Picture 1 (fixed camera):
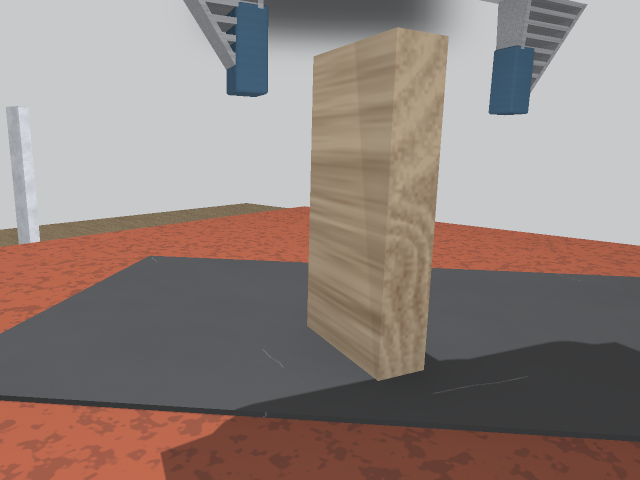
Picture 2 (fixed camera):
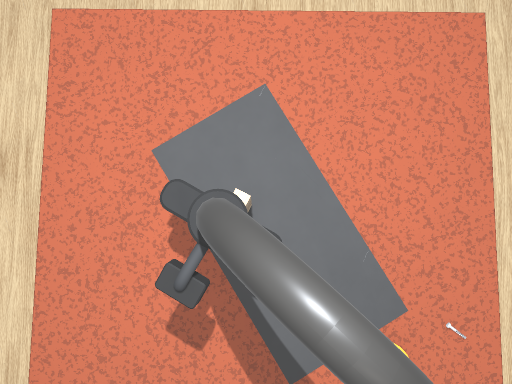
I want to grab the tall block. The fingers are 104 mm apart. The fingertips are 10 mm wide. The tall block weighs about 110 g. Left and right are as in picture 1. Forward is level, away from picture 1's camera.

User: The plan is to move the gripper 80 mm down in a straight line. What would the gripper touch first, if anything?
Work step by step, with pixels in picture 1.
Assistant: Path of the gripper's tip: [394, 105] to [383, 308]
Height above the table: 104 mm to 24 mm
After 24 mm, the body of the gripper hits the tall block at [391, 31].
Answer: The tall block
